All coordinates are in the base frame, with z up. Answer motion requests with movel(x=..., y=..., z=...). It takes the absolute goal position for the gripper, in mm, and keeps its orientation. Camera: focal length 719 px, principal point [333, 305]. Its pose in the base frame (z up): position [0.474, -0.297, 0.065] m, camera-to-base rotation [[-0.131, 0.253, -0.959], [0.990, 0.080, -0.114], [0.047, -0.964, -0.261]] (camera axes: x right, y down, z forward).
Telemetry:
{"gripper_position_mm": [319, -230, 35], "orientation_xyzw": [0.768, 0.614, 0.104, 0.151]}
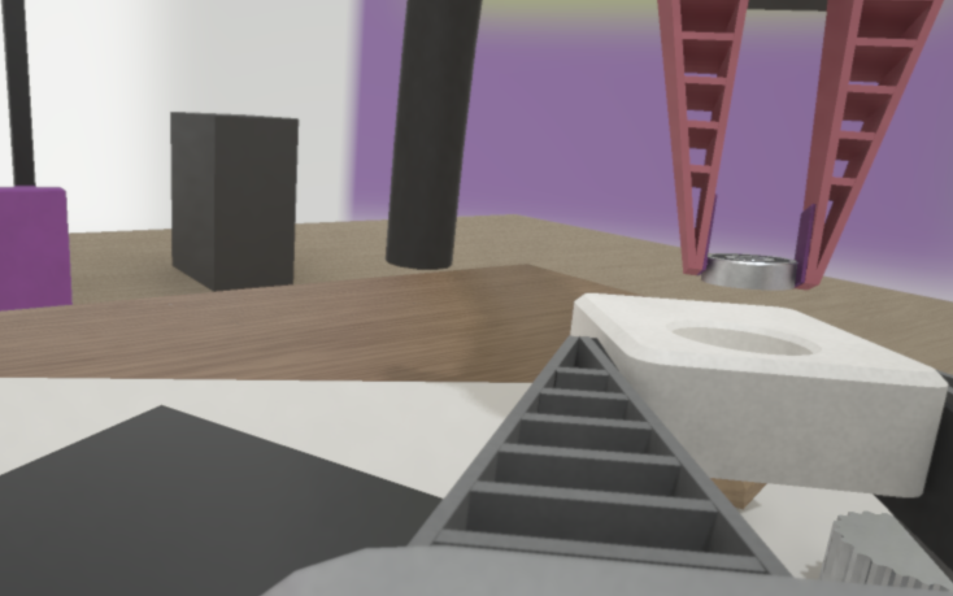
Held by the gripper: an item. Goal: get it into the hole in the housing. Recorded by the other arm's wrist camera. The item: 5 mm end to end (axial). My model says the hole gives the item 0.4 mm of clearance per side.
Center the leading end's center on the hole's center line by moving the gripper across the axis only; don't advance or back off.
movel(x=371, y=-252, z=38)
